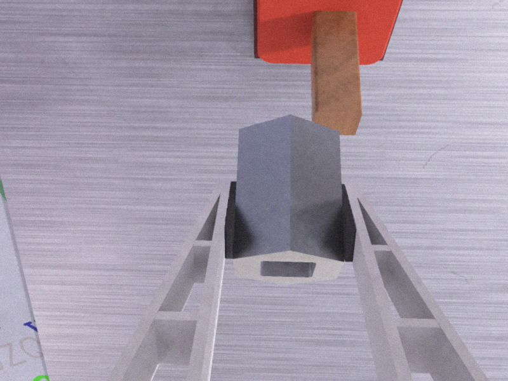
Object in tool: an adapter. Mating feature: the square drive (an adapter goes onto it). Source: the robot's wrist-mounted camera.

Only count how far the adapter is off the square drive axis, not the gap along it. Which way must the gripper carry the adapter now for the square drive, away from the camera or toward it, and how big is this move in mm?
Away from the camera, 5.6 mm.

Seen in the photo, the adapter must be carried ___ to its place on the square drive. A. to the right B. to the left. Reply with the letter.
A

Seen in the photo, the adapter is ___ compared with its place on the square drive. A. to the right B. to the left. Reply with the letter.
B

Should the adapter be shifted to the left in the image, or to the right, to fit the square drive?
It should be shifted to the right.
